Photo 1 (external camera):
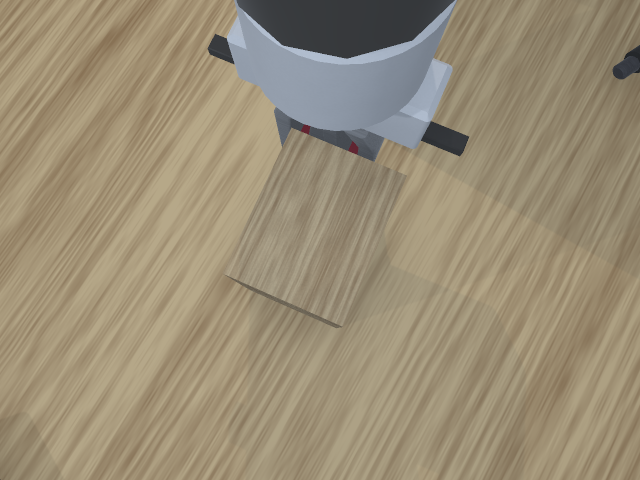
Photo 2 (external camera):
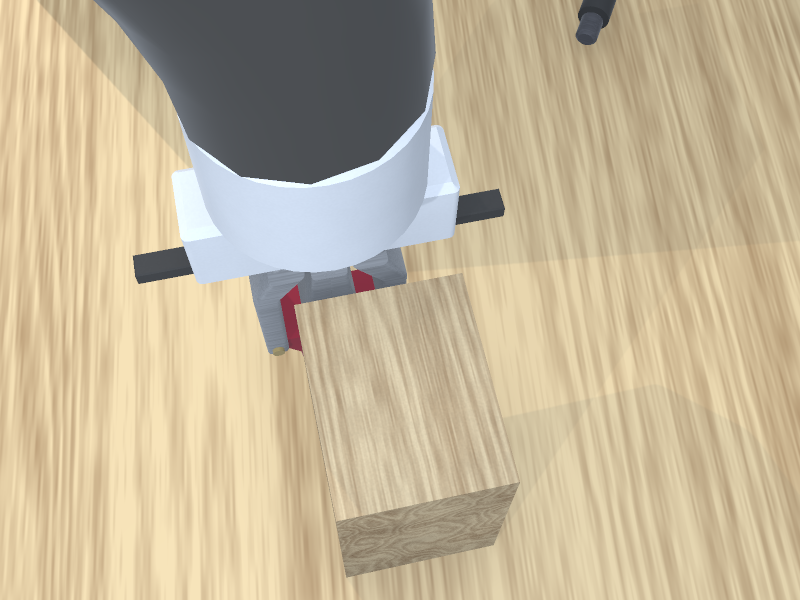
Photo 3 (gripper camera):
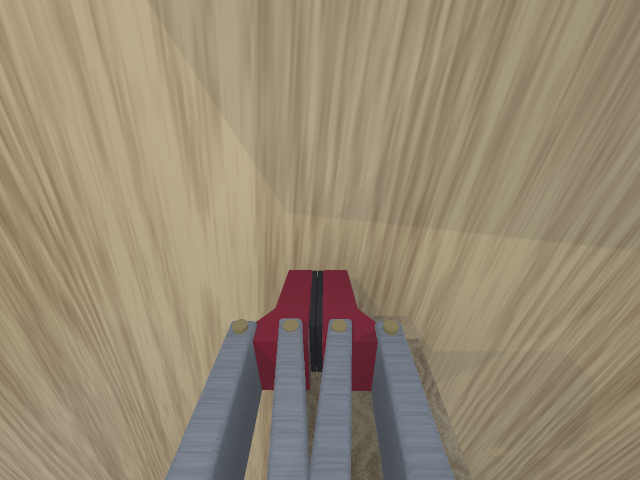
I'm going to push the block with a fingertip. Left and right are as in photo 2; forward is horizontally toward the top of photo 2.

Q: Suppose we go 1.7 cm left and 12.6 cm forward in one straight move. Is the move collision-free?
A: Yes
